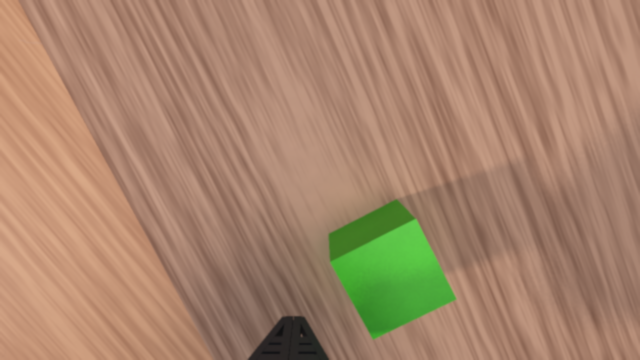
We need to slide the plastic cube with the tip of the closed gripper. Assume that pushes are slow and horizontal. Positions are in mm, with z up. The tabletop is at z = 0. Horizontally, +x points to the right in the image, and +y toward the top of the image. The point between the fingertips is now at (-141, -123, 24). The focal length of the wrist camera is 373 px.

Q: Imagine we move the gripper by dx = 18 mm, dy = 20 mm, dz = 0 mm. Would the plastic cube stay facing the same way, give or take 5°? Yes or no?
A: No
